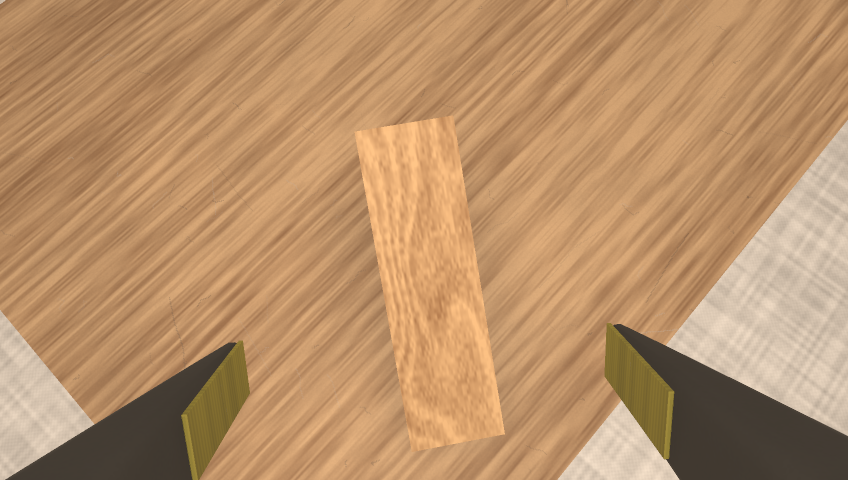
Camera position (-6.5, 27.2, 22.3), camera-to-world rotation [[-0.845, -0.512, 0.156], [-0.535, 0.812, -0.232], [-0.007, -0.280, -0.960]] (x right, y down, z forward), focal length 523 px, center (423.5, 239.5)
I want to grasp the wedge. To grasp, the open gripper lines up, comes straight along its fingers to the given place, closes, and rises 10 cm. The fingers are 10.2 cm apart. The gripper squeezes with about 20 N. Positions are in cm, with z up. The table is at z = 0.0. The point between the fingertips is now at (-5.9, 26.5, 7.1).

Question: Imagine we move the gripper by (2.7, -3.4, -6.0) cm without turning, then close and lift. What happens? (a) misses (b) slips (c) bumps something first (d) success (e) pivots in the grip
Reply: d

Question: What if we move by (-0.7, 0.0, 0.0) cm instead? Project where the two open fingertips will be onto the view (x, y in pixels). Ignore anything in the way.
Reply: (267, 381) and (628, 364)
